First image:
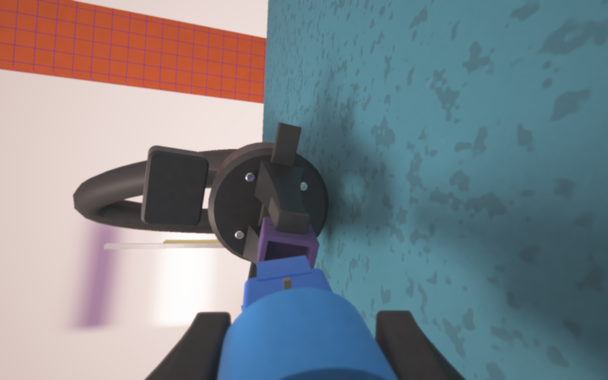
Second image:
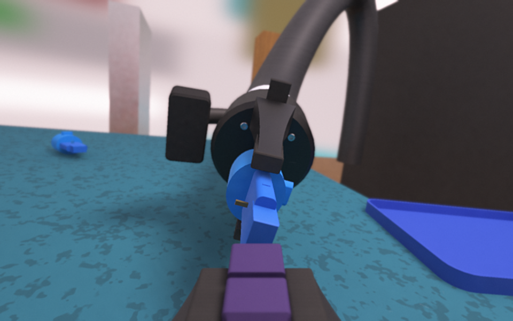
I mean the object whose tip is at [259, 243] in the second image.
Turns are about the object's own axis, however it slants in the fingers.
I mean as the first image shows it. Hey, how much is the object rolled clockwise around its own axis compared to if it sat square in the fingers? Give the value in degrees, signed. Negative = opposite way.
-4.5

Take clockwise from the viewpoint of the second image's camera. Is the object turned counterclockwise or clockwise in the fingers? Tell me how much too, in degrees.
clockwise, 4.5°

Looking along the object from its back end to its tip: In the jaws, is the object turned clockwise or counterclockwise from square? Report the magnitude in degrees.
counterclockwise, 4.5°
